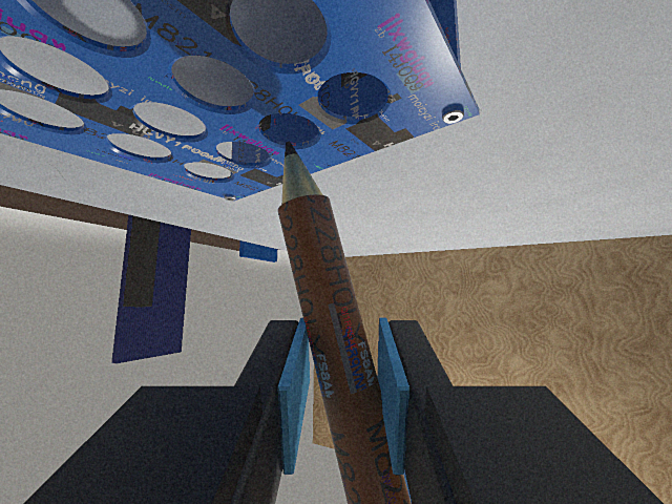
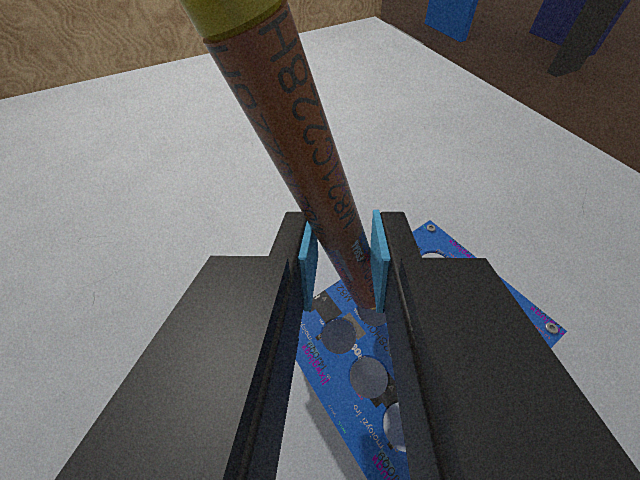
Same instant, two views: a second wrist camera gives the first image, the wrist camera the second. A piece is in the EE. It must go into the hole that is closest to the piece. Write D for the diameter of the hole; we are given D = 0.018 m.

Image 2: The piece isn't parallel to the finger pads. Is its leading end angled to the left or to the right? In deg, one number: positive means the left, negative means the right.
-15

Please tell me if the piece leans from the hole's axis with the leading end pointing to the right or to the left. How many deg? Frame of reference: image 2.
14° right

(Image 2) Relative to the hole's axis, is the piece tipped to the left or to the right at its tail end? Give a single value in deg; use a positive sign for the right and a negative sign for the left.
-14

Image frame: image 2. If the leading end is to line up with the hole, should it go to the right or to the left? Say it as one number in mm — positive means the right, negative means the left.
-0.4
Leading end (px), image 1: [288, 142]
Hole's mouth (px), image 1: [289, 133]
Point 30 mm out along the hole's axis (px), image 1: [286, 229]
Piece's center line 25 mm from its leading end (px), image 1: [308, 221]
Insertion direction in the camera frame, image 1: [0.00, -0.99, 0.15]
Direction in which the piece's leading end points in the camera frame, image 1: [-0.26, -0.96, 0.14]
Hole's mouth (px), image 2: [374, 309]
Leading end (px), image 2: [375, 309]
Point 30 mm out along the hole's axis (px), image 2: [380, 284]
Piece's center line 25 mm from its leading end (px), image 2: [365, 288]
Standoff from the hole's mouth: 3.9 mm
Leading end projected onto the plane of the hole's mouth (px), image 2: [374, 311]
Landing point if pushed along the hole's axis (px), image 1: [288, 130]

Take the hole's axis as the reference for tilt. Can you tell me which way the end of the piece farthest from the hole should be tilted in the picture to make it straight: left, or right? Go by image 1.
Left

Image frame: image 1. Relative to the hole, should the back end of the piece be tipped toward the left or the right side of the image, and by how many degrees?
Toward the left side, 15 degrees
